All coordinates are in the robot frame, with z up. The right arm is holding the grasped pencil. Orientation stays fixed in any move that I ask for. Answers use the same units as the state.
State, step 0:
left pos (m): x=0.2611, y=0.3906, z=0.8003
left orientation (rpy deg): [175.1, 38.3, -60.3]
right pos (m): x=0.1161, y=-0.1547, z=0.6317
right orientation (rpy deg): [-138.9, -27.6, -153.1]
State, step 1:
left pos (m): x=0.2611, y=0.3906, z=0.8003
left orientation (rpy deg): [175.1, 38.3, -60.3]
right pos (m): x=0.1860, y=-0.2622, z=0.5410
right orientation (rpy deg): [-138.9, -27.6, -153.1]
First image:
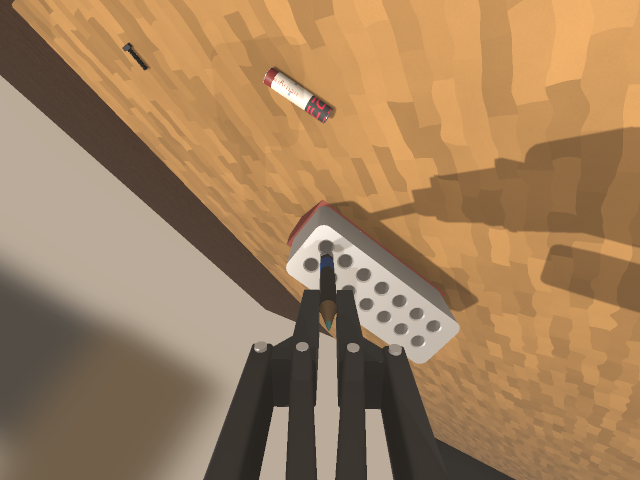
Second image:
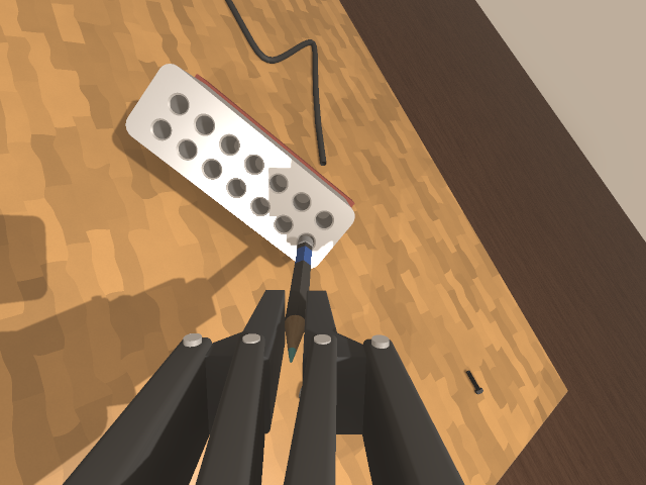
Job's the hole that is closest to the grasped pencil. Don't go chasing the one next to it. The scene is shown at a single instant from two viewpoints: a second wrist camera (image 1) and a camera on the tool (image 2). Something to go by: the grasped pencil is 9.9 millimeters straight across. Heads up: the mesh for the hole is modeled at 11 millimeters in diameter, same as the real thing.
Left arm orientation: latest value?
[175.1, 38.3, -60.3]
